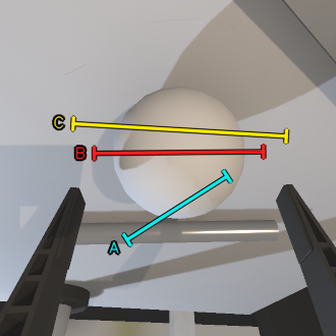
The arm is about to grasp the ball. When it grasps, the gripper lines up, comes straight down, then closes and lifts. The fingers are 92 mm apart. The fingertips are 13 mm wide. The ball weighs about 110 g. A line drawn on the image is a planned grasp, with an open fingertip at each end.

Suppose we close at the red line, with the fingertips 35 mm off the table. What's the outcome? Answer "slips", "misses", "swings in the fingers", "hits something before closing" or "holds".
holds
